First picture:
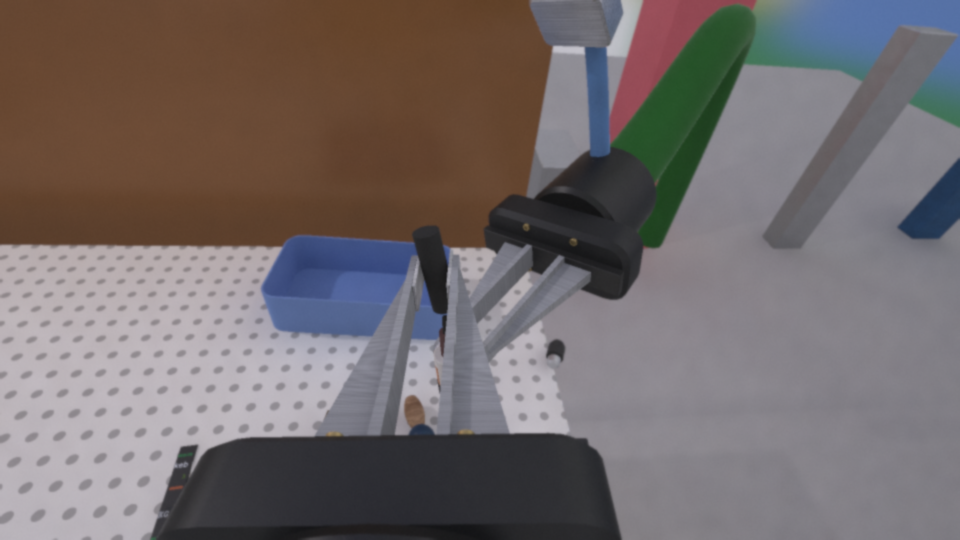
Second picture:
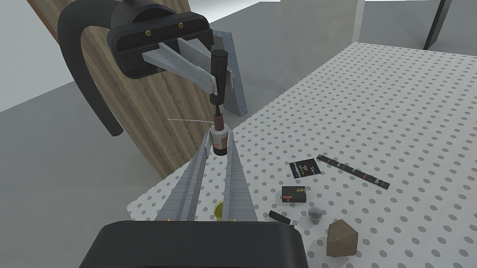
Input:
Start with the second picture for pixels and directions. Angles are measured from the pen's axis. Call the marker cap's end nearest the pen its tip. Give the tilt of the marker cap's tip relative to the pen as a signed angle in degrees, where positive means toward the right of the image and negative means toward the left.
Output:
-7.7°
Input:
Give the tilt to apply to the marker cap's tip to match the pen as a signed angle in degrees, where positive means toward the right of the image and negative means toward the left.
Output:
+7.7°
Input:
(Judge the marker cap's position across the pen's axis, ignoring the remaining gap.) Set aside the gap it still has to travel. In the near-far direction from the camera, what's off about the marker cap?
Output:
It's too near the camera.
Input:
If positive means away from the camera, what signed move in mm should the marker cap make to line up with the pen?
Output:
+1.3 mm
